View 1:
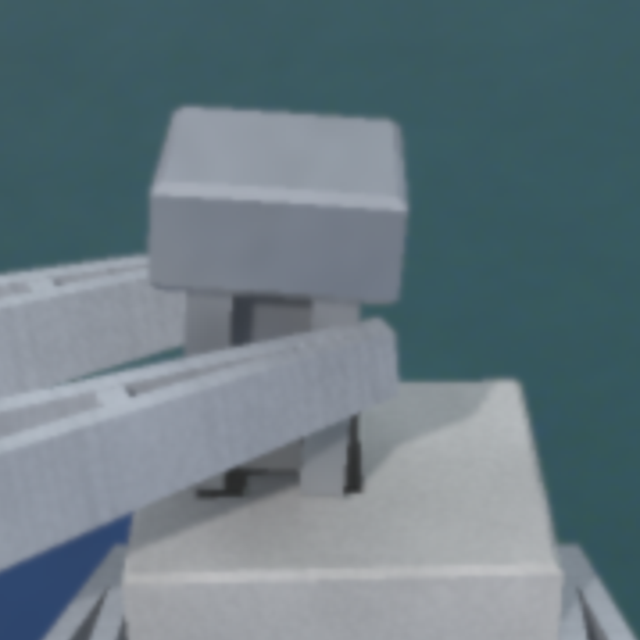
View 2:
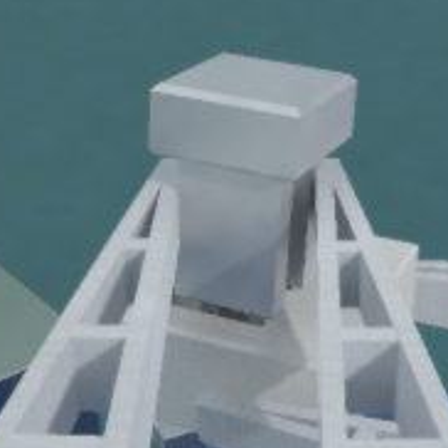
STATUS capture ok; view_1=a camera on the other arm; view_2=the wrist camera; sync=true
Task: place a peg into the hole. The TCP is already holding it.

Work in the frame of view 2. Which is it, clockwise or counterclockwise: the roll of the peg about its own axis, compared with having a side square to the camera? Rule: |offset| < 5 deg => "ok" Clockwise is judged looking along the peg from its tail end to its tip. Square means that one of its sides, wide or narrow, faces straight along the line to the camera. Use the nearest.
clockwise

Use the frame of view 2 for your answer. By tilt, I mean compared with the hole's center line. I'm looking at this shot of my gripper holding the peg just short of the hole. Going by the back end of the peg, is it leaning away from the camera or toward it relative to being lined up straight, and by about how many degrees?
Away from the camera, 5°

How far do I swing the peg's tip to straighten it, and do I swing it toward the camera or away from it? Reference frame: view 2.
5°, away from the camera

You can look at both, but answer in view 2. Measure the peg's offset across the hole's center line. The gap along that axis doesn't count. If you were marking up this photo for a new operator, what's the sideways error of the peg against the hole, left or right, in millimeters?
Right, 2 mm

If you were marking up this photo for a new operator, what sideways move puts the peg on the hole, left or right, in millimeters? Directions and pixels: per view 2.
Left, 2 mm

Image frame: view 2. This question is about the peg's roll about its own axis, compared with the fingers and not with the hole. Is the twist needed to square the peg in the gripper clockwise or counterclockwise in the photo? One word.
counterclockwise

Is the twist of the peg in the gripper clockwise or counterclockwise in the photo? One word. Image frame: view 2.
clockwise

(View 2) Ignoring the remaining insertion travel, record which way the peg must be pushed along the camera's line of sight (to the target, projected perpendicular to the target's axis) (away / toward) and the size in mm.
Away, 3 mm

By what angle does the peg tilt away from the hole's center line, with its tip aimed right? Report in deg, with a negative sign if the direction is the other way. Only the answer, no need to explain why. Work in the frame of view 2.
-2

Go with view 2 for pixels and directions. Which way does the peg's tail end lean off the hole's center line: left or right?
right
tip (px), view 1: [264, 454]
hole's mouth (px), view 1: [281, 453]
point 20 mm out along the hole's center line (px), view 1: [274, 284]
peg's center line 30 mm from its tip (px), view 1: [281, 191]
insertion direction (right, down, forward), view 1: [0.00, 0.82, 0.58]
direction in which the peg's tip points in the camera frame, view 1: [-0.10, 0.81, 0.57]
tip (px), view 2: [244, 288]
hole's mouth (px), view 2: [232, 287]
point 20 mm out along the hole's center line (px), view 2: [233, 175]
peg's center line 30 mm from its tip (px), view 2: [255, 107]
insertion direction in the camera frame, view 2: [-0.04, 0.89, 0.45]
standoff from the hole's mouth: 2 mm
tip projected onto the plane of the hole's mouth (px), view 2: [244, 296]
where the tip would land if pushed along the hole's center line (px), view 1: [265, 467]

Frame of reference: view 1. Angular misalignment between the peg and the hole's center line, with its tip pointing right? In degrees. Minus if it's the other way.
-5

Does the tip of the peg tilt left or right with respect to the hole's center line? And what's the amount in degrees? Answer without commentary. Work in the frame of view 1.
left, 5 deg
